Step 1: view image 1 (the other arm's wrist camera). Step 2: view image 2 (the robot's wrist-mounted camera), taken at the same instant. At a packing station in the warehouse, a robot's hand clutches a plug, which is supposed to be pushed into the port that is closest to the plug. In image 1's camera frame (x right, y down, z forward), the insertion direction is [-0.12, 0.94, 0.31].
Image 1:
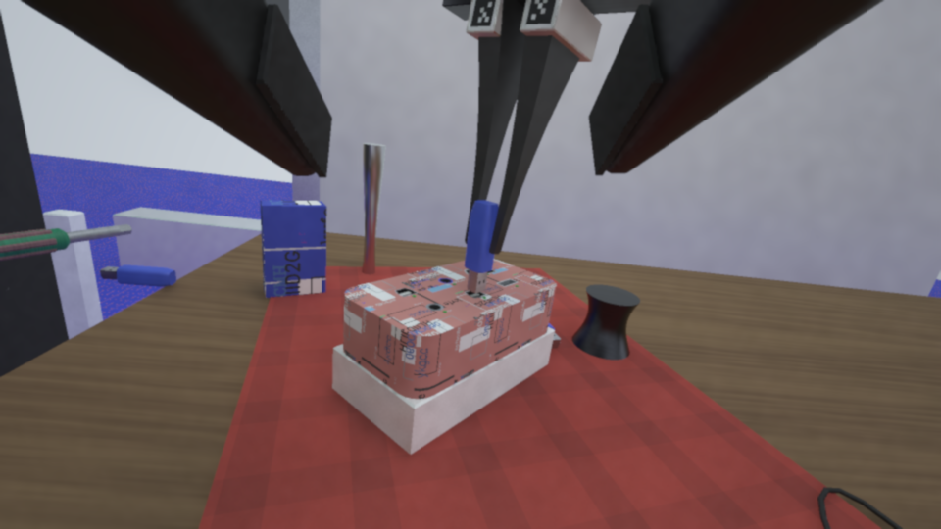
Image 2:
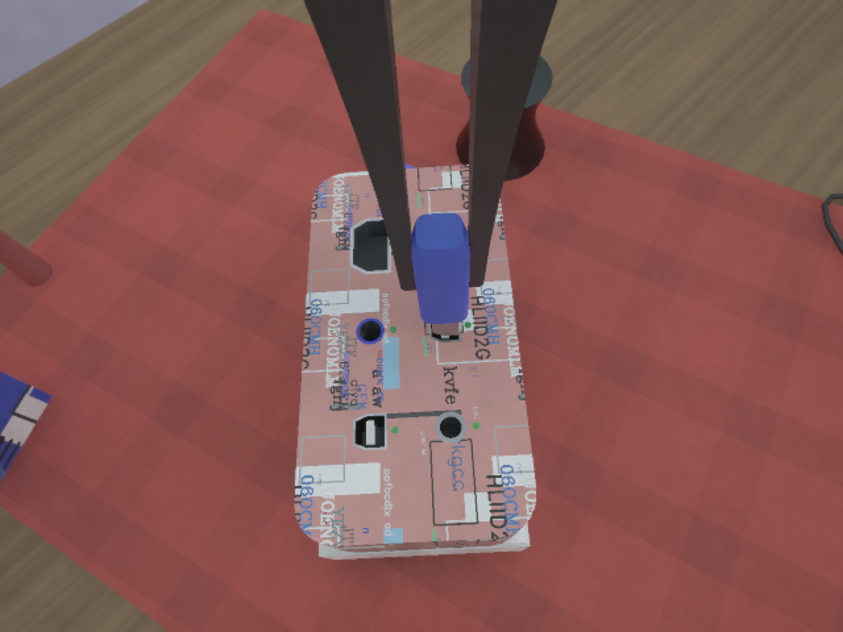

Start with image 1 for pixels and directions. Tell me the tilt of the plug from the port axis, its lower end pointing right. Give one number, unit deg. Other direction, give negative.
0
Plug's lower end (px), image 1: (475, 289)
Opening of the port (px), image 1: (474, 293)
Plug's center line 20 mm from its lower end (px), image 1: (480, 254)
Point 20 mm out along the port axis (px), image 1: (479, 258)
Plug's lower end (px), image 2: (444, 323)
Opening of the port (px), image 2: (444, 326)
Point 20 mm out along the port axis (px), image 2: (442, 294)
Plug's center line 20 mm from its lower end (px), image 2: (442, 290)
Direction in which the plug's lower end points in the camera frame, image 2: [0.06, 0.44, 0.89]
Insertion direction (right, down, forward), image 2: [0.06, 0.44, 0.89]
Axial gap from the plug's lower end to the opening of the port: 2.3 mm
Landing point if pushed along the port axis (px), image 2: (445, 326)
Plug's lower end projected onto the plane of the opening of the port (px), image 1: (474, 293)
